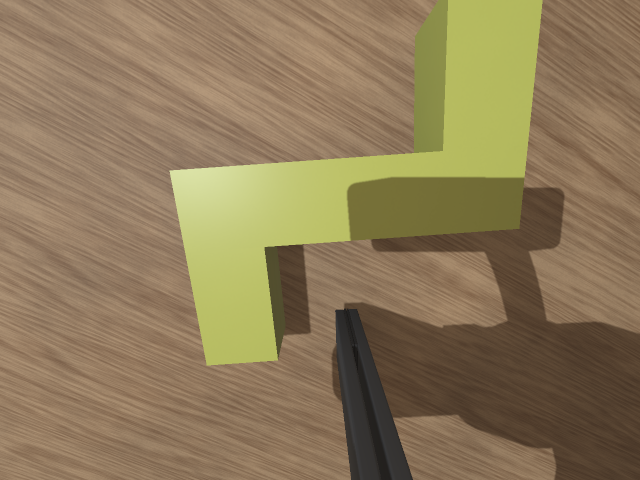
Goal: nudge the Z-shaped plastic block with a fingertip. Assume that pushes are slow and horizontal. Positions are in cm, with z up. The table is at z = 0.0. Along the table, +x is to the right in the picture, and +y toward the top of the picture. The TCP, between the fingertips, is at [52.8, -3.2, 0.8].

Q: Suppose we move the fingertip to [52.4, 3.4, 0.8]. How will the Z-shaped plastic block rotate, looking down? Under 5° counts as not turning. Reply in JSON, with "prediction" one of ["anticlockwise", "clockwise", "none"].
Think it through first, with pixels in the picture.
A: The push goes from [346, 333] to [342, 169].
In the picture, it goes mostly up.
The center of mass is at [346, 199].
The push's line passes through the center of mass.
Pushing up, through the center of mass, slides it with almost no turn.
Answer: {"prediction": "none"}
